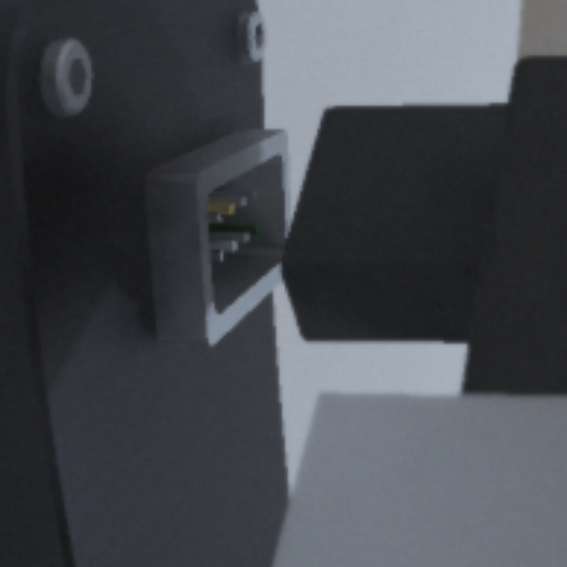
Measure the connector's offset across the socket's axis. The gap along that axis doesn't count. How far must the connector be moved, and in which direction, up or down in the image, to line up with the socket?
0.7 mm down

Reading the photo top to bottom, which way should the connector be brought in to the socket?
Toward the bottom

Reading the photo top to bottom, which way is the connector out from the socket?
Toward the top

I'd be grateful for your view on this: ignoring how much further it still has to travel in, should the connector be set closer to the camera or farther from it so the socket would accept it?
farther
